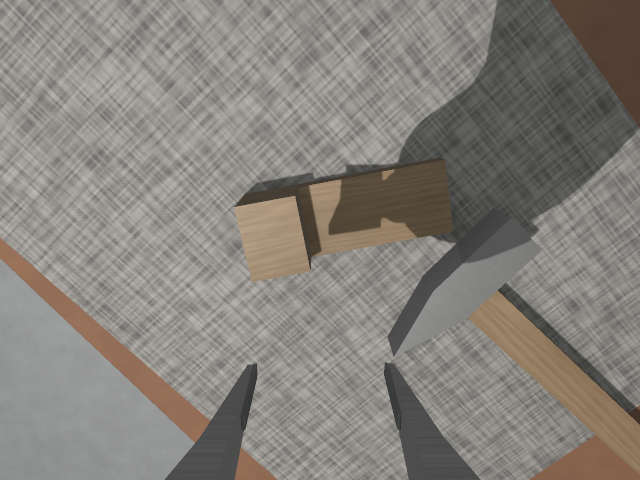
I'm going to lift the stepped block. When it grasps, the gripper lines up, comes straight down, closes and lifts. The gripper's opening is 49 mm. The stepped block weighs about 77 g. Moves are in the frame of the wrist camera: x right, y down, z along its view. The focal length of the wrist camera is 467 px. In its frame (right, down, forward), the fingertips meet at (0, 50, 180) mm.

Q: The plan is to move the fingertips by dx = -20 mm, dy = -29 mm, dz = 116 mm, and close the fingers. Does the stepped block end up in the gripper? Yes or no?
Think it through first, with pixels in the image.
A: Open fingertips: (249, 273) and (326, 272)
Their height above the table: 26 mm
Way in: clear.
The fingers overlap it by 16 mm from their tips.
They meet a corner or a slope.
That's too steep for friction to hold.
Answer: No

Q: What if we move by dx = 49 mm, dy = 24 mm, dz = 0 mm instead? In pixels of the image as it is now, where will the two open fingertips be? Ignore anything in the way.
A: (384, 430) and (510, 429)

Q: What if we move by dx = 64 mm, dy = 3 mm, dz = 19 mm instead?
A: (413, 364) and (528, 363)

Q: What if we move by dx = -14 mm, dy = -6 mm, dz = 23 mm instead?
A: (232, 342) and (345, 341)

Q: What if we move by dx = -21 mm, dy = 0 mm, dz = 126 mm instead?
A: (251, 316) and (326, 315)
